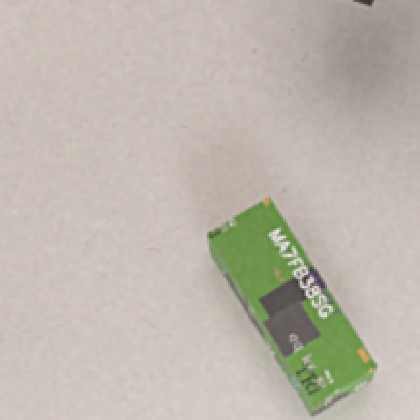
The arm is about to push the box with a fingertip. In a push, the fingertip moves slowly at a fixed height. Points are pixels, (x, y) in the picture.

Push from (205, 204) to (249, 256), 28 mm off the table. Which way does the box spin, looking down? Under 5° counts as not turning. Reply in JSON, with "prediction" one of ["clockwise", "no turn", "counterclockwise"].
{"prediction": "no turn"}
